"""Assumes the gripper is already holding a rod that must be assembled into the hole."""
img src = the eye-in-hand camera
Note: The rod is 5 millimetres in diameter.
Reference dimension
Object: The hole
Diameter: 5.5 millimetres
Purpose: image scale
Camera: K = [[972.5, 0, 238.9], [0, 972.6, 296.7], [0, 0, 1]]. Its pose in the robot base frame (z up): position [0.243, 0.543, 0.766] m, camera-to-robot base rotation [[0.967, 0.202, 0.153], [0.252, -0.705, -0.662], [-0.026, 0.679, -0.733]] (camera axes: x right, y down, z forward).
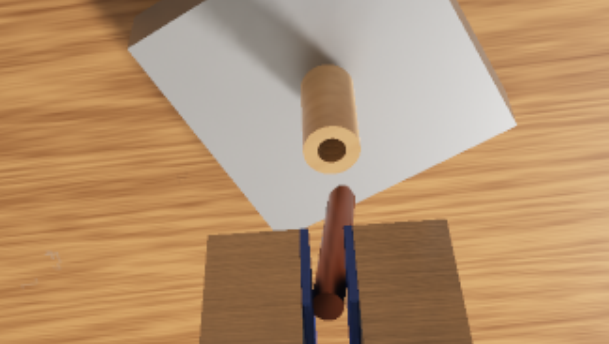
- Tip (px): (342, 192)
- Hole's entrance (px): (331, 150)
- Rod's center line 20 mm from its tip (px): (335, 245)
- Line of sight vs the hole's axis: 34.4 deg
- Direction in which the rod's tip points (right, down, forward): [0.15, -0.53, 0.84]
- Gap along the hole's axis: 12 mm
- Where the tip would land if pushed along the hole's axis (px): (339, 155)
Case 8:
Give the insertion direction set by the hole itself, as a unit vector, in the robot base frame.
[0.00, 0.00, -1.00]
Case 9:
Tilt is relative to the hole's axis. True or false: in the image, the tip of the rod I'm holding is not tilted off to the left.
True
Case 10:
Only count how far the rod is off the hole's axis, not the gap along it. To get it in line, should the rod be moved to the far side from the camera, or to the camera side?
To the camera side, 1 mm.
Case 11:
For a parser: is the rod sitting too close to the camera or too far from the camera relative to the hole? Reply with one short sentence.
It is too far from the camera.
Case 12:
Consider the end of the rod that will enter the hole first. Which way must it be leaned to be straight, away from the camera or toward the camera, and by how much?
Toward the camera, 11.4°
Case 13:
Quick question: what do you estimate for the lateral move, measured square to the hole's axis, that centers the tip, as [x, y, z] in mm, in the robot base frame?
[-1.8, 0.6, 0.0]
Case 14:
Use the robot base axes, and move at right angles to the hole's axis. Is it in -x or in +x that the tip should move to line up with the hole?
-x
